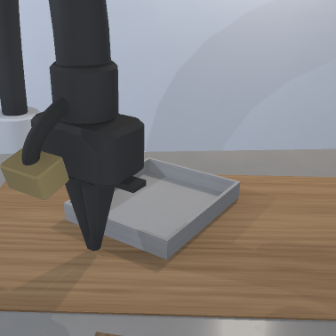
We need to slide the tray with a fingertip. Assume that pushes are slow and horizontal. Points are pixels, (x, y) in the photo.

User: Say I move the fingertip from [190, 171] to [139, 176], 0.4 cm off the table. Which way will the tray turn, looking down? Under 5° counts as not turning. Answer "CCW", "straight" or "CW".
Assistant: CCW

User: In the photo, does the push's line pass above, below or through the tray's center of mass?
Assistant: Above it

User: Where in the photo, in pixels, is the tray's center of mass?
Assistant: [156, 203]

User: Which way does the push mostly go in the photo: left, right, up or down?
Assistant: left
